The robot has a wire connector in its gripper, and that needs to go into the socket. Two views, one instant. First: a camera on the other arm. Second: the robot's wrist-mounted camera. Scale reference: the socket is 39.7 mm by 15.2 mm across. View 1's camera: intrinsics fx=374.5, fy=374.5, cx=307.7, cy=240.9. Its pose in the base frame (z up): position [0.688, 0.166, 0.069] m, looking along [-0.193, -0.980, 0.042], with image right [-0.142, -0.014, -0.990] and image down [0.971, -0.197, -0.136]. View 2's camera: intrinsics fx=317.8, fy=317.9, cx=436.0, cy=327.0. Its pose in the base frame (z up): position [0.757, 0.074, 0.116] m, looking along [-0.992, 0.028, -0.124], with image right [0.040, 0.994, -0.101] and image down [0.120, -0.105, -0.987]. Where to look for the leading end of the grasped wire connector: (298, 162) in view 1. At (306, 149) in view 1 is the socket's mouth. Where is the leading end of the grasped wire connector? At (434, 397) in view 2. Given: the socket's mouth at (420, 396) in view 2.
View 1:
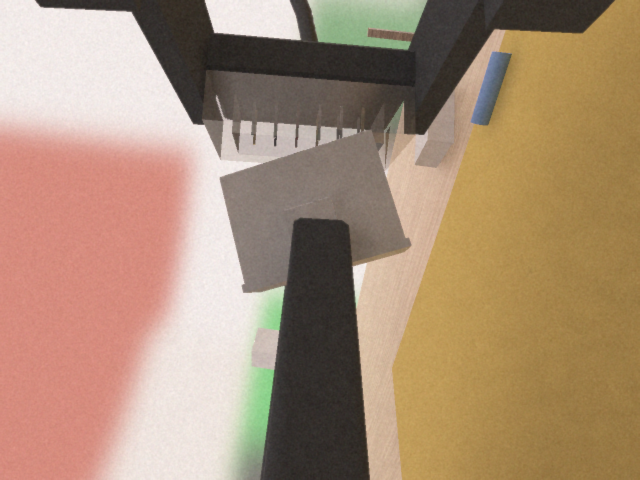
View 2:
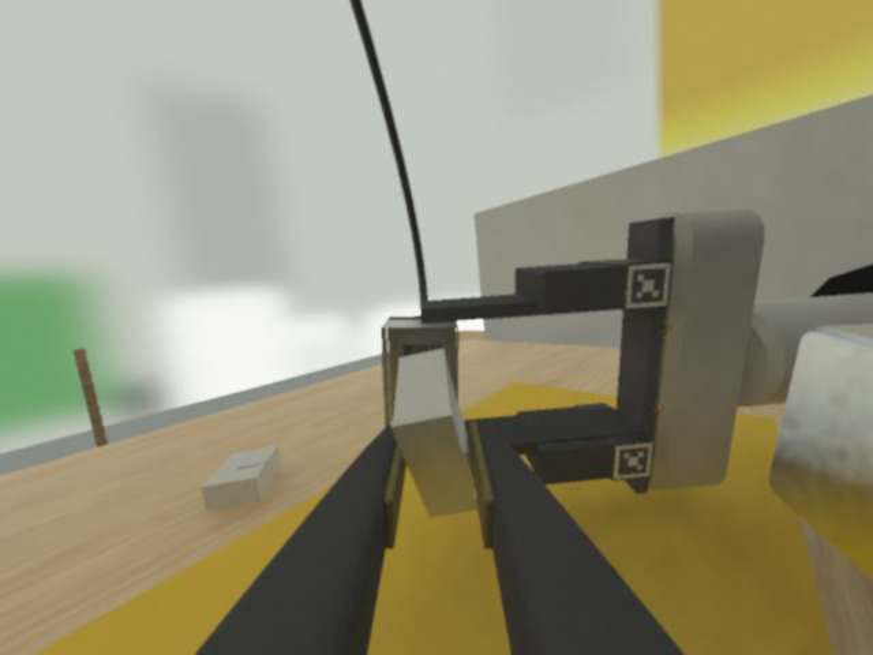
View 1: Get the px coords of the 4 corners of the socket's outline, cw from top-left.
(231, 132), (383, 143), (370, 163), (238, 154)
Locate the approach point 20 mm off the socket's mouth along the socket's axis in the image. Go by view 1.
(303, 219)
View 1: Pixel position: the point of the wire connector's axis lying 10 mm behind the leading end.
(308, 198)
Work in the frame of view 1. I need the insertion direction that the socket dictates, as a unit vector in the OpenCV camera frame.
[0.04, -0.99, 0.14]
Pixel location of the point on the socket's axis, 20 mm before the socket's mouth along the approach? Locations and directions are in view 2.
(417, 423)
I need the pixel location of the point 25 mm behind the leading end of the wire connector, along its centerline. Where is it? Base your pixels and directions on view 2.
(438, 458)
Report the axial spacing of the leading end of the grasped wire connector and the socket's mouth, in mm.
6 mm
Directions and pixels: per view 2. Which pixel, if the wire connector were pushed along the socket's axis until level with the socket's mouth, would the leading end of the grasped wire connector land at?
(435, 390)
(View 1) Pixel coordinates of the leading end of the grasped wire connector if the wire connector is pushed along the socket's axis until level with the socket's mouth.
(299, 140)
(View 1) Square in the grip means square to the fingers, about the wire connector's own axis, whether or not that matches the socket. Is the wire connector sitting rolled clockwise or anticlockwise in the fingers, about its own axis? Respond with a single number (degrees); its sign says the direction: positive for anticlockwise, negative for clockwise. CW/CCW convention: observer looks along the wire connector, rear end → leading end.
12
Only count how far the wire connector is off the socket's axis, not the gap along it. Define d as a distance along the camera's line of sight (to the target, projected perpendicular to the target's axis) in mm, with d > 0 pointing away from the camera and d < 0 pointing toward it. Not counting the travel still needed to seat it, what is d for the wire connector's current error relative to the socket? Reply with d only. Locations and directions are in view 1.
-5
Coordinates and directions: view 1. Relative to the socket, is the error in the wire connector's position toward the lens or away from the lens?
Toward the lens
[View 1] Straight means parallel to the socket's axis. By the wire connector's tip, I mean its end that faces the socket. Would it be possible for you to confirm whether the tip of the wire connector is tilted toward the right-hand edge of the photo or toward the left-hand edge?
It is tilted toward the left-hand edge.
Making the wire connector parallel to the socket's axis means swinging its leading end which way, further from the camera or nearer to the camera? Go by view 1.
Nearer
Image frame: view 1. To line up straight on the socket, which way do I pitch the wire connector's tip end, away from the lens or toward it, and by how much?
Toward the lens, 2°
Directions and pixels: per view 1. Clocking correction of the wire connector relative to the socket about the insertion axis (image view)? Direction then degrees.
CW 13 deg
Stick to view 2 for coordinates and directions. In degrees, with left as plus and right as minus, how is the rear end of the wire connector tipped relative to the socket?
-4°
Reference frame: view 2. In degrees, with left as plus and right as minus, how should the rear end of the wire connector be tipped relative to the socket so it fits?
+4°
